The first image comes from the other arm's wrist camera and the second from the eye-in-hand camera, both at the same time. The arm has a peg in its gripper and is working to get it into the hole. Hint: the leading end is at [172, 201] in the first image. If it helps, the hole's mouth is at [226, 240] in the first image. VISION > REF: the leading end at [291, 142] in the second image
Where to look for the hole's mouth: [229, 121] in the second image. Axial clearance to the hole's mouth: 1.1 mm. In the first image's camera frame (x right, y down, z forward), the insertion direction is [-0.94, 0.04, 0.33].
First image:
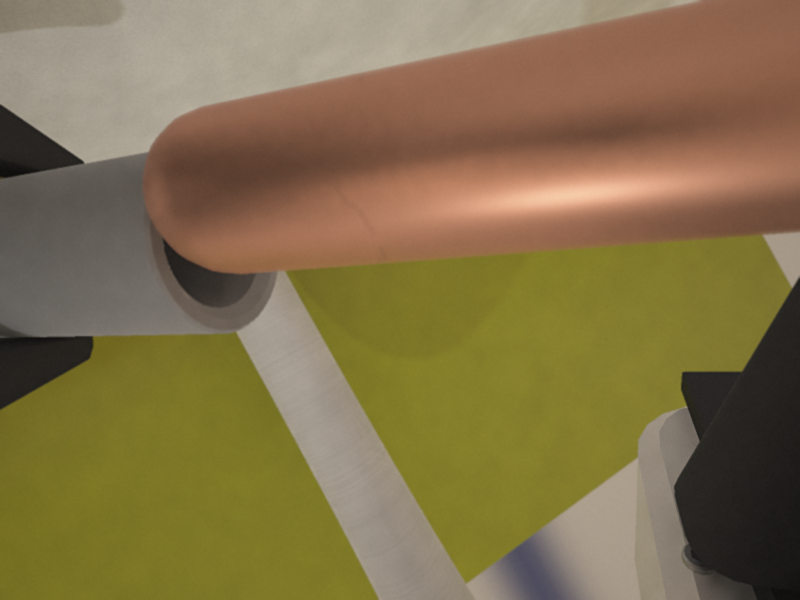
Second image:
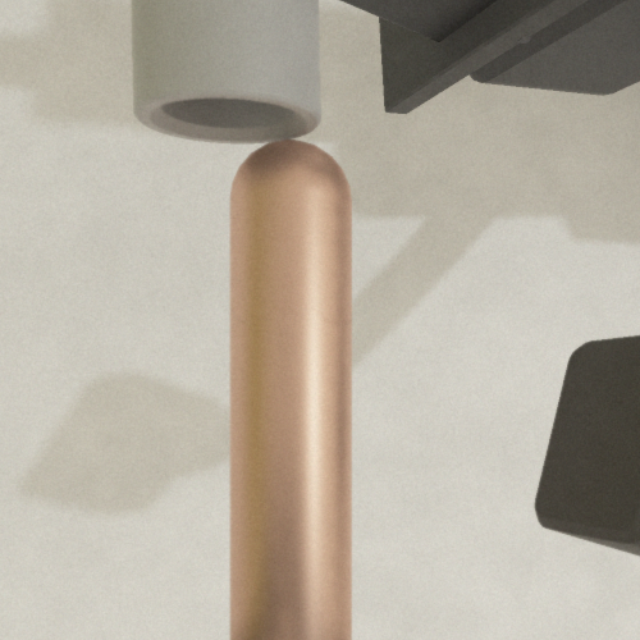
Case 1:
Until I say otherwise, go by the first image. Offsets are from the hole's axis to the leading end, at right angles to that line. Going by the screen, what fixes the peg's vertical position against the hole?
Bring it lower
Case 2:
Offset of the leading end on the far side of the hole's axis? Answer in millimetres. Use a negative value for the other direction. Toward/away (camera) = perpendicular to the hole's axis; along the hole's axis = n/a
-8
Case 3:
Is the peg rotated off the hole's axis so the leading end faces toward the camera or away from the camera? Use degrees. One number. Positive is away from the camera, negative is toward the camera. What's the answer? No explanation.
-1
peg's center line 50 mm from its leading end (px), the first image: [716, 125]
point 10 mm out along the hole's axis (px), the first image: [295, 233]
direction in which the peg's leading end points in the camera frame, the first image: [-0.95, 0.05, 0.31]
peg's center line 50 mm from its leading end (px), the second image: [291, 510]
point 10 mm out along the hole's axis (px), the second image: [231, 199]
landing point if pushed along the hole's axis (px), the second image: [291, 134]
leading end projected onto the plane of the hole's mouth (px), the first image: [164, 202]
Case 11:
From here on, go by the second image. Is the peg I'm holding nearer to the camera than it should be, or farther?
It's farther than it should be.
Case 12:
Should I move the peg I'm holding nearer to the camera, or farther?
I should move it nearer.
